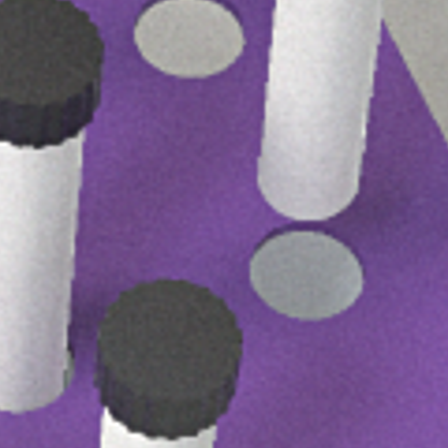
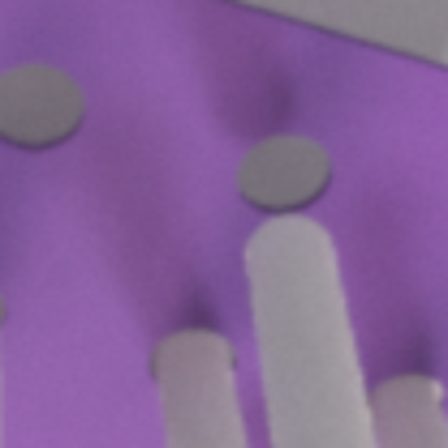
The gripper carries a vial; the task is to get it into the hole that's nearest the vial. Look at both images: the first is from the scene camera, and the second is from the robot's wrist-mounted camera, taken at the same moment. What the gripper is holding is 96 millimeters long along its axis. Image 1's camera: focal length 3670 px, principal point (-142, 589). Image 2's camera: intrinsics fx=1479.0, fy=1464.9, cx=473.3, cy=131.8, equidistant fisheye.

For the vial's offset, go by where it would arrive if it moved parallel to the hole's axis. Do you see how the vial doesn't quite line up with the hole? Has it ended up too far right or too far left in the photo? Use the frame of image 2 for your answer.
It's ended up too far left.
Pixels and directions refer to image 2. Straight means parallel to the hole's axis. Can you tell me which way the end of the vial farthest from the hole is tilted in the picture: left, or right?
Left
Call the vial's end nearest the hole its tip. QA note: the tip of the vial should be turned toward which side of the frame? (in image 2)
Left
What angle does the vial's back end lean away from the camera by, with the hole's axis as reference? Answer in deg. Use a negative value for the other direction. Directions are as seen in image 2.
-1
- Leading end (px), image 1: (307, 184)
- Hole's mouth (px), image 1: (307, 270)
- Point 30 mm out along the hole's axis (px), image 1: (339, 100)
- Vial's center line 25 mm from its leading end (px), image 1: (327, 24)
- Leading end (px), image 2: (288, 246)
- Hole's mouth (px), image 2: (284, 175)
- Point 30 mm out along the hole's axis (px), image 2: (328, 334)
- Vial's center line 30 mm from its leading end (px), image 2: (320, 426)
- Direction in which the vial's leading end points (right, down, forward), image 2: [-0.20, -0.53, 0.82]
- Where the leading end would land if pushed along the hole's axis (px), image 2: (270, 178)
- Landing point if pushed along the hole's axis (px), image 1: (293, 260)
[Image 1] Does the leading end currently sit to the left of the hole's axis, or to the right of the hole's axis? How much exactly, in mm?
Left, 2 mm
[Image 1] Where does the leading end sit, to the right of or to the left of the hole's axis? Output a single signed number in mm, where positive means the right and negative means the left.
-2
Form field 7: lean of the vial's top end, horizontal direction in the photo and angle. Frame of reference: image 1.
Left, 2°
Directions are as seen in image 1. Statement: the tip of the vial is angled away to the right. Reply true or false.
true
